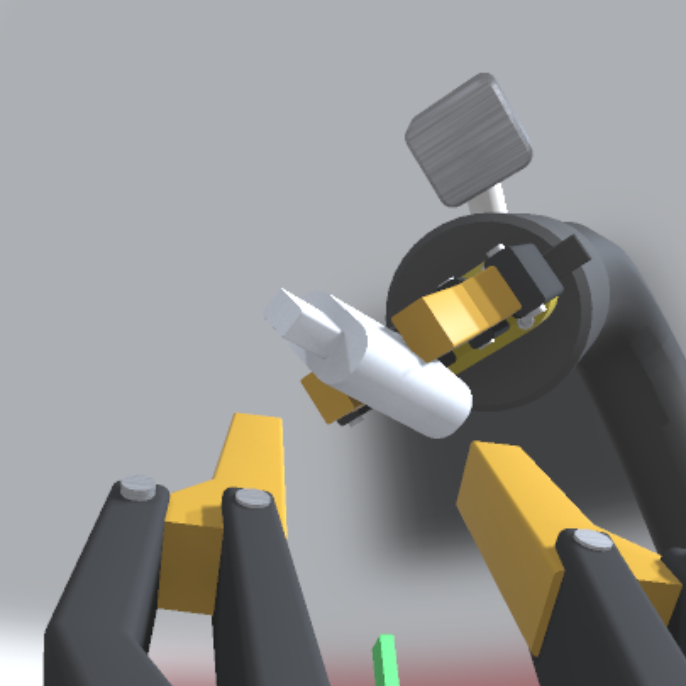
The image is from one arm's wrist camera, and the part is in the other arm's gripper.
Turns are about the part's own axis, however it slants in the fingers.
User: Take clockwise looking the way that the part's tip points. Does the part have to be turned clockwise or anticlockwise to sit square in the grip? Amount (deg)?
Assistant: Anticlockwise, 23°
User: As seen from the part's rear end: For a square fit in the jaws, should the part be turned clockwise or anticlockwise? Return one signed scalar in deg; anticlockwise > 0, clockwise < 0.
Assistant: +23
